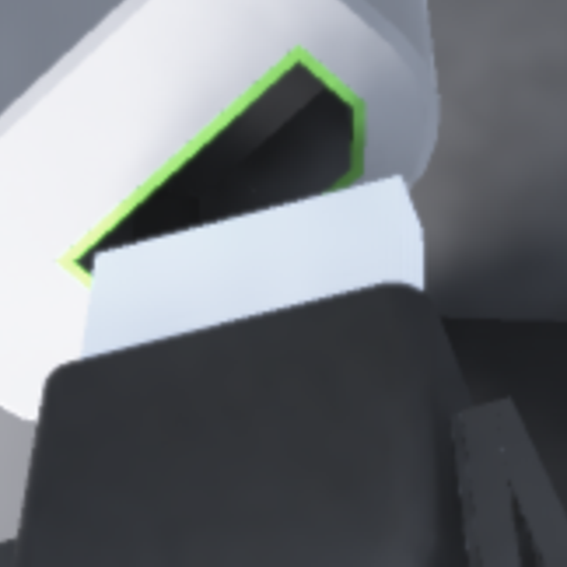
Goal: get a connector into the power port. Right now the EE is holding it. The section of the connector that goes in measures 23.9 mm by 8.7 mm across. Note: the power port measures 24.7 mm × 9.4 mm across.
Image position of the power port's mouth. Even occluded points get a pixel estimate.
(228, 200)

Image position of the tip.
(265, 258)

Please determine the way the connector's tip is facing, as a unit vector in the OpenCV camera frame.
[0.06, -0.43, 0.90]

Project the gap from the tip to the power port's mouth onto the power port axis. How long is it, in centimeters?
0.40 cm

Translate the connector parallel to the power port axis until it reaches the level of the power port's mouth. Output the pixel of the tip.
(265, 229)

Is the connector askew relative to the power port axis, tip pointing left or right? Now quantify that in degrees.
Right, 2°

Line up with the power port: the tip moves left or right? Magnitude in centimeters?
Left, 0.29 cm

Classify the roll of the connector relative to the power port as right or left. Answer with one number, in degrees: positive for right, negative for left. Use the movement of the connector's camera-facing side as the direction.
+26

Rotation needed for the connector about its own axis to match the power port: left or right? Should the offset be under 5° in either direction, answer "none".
Left

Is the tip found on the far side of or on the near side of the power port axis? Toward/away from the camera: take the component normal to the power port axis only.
Far side

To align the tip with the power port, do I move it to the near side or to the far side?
Near side

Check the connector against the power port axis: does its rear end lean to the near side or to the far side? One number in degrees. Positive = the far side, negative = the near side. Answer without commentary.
+4

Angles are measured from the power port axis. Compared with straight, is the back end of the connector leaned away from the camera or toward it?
Away from the camera
